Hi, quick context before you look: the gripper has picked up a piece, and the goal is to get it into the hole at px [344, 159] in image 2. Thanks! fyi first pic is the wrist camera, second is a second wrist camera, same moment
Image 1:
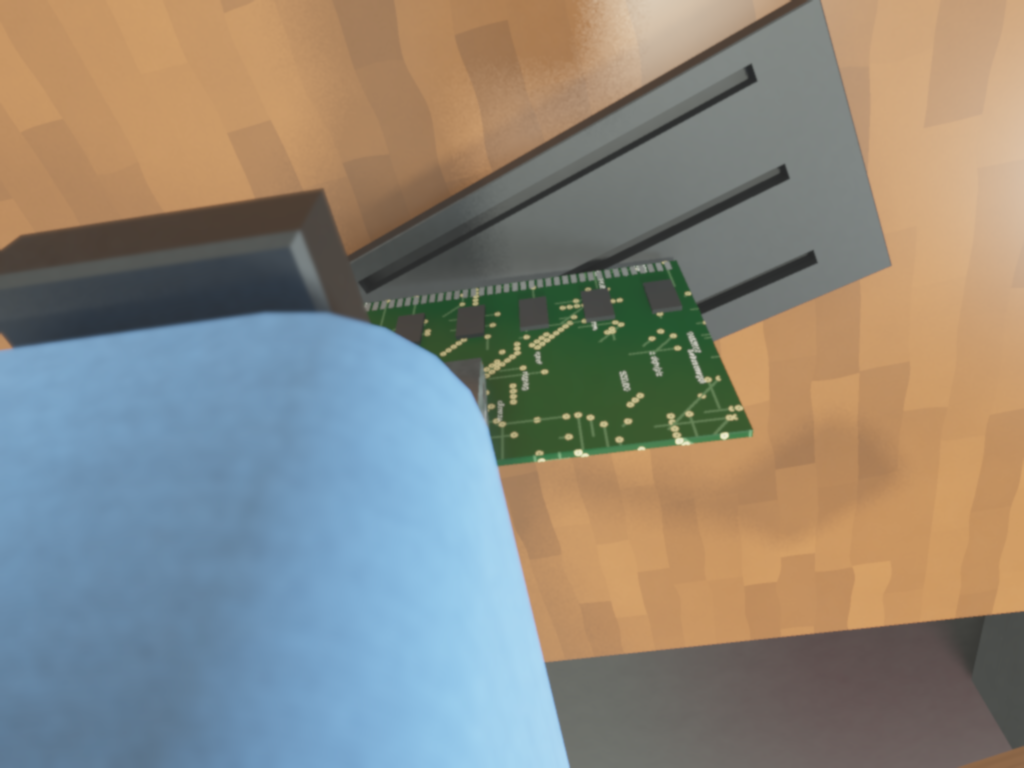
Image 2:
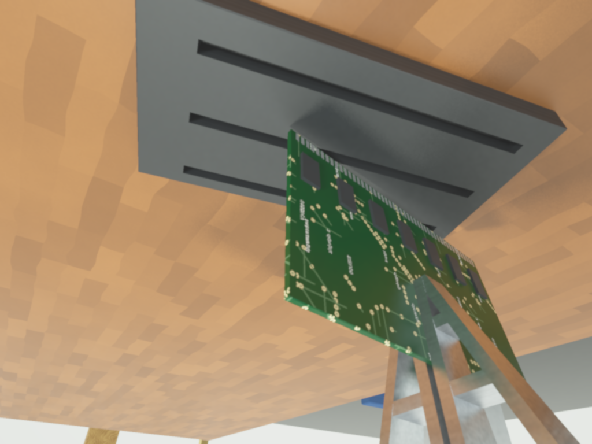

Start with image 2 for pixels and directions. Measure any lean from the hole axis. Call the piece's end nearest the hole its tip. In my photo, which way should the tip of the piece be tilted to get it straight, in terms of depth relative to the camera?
Toward the camera
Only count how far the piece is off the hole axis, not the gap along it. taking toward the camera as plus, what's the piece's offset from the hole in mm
-22.1 mm
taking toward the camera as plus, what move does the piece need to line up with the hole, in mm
+22.1 mm
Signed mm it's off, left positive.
-15.1 mm
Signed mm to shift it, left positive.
15.1 mm
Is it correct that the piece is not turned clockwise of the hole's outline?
No
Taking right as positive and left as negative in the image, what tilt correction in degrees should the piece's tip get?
3°
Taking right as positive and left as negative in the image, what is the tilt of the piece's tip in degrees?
-3°
